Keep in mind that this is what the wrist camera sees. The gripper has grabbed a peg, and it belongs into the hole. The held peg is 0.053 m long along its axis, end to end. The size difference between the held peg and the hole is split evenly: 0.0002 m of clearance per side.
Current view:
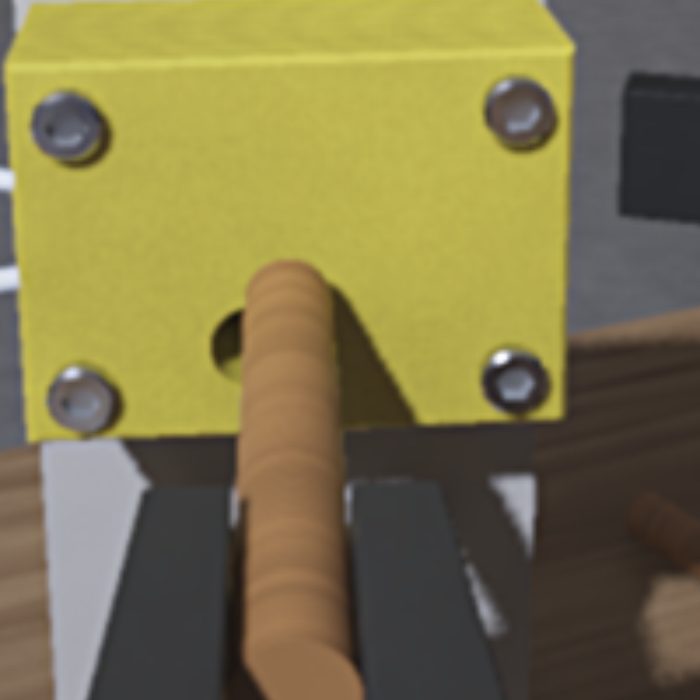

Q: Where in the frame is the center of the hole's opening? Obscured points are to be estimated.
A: [253, 346]
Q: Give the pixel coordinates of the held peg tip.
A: [288, 298]
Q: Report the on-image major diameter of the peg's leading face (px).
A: 87 px
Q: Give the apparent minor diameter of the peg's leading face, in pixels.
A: 79 px
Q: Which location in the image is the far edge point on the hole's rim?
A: [256, 386]
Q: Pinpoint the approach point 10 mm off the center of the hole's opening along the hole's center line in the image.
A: [255, 399]
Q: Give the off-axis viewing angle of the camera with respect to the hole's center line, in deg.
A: 27.6 degrees
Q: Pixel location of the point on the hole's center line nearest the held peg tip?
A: [254, 370]
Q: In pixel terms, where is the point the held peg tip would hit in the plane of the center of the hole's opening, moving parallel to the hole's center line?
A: [285, 276]
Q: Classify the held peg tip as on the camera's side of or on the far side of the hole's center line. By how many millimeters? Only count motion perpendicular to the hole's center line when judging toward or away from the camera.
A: camera's side, 6.9 mm
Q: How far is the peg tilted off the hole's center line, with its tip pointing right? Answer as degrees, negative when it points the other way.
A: 2.3
